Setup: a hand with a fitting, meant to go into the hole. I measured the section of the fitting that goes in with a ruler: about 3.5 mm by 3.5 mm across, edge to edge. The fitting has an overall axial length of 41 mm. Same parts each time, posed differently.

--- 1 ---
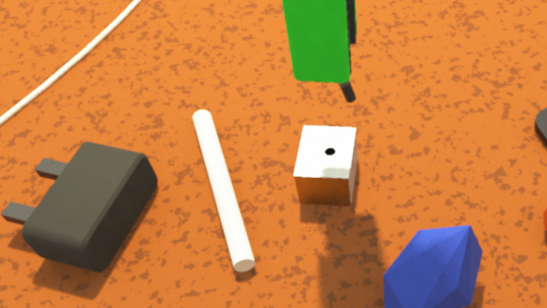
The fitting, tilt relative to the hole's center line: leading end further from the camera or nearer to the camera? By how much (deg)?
3.8° nearer
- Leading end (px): (351, 99)
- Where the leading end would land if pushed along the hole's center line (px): (355, 148)

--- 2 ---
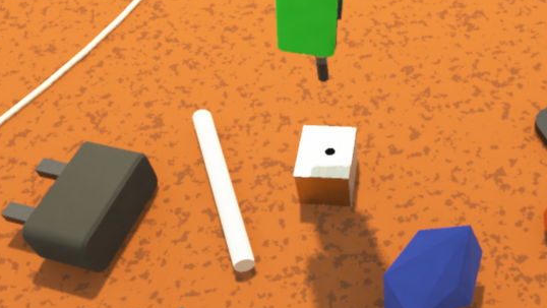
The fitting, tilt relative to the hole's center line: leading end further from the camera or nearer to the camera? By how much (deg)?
2.6° nearer
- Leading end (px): (323, 78)
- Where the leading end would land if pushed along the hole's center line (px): (331, 139)

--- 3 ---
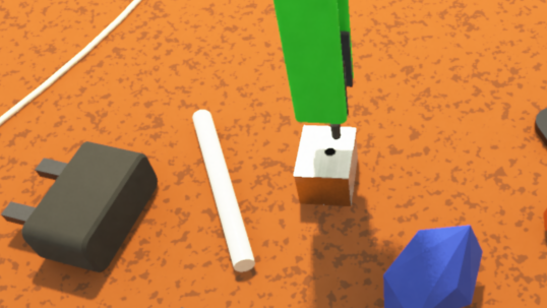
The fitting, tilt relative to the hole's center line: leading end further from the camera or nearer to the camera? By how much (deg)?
0.0°
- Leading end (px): (336, 136)
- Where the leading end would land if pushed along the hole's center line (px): (337, 147)

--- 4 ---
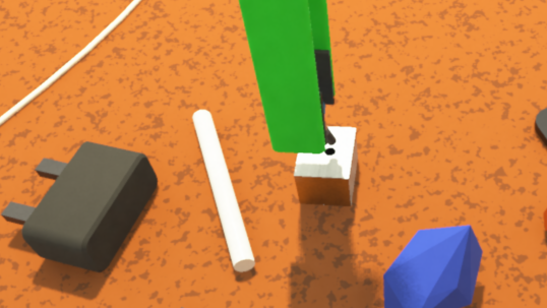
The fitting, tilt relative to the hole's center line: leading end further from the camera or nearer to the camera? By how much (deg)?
11.4° further
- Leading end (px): (332, 141)
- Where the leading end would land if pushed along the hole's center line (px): (333, 153)

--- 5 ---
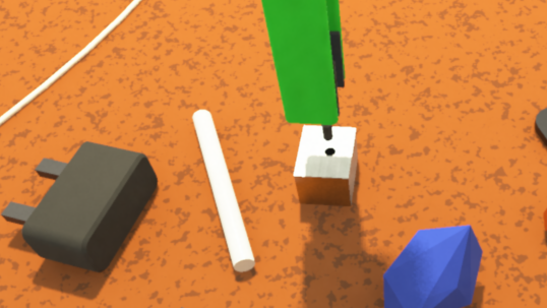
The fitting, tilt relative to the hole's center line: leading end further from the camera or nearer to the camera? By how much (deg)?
0.0°
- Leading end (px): (328, 137)
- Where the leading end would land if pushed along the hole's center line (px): (330, 151)

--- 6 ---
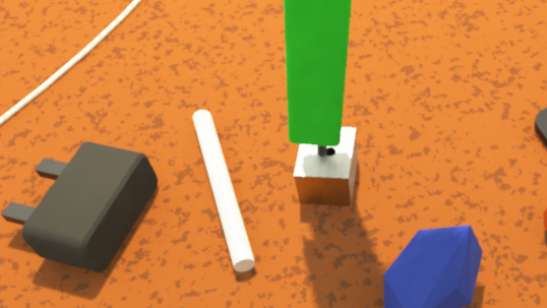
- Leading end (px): (321, 152)
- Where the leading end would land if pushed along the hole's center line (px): (322, 153)

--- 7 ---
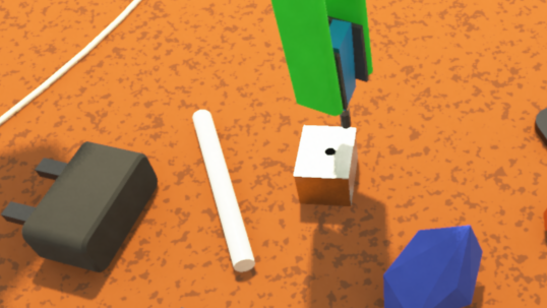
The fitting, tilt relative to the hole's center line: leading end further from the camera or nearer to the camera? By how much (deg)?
3.6° further
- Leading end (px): (346, 125)
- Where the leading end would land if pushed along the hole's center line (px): (347, 141)

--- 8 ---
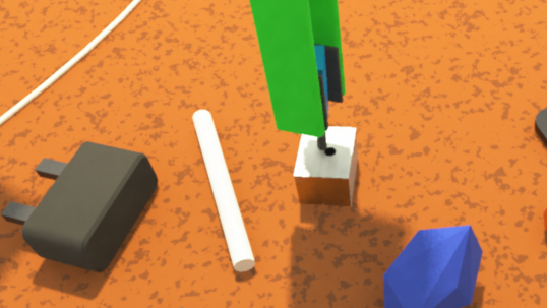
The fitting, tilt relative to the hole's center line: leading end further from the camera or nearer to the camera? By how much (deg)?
1.0° further
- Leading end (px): (322, 147)
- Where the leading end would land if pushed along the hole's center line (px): (322, 147)
